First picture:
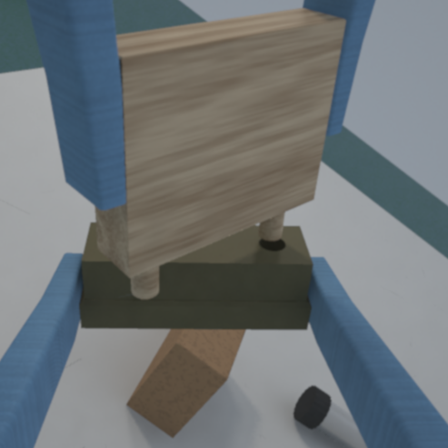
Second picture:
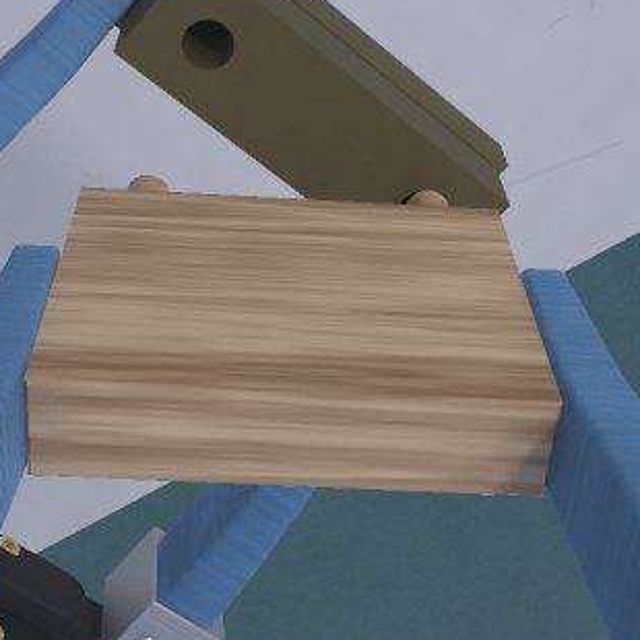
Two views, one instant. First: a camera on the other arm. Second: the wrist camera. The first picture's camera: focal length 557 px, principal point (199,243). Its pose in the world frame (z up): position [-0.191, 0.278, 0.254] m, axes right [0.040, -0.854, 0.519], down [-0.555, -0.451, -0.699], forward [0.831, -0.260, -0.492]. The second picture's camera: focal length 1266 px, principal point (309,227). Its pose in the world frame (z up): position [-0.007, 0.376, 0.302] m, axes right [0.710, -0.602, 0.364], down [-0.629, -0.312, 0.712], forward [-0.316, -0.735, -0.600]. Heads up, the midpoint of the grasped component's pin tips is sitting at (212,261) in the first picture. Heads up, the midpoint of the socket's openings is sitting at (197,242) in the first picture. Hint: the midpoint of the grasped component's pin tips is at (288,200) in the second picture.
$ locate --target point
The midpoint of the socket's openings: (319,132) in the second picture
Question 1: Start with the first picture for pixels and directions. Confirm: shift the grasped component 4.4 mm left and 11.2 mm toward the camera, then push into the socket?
Not yet. That move goes the wrong way. Roll the grasped component 37° clockwise, as seen from its back end. Shift the grasped component 4.4 mm left and 11.2 mm away from the camera. Then slide it straight in.
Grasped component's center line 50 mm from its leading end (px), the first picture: (224,76)
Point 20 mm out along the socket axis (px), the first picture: (200,180)
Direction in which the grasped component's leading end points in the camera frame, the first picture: [-0.04, 0.83, 0.56]
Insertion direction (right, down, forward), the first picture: [-0.04, 0.83, 0.56]
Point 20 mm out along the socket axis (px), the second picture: (324,190)
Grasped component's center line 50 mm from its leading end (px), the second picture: (291,389)
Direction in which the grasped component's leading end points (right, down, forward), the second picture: [-0.02, -0.48, 0.88]
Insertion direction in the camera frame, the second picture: [-0.03, -0.47, 0.88]
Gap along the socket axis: 1.5 mm
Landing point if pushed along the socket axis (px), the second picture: (288,196)
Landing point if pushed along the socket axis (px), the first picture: (211,266)
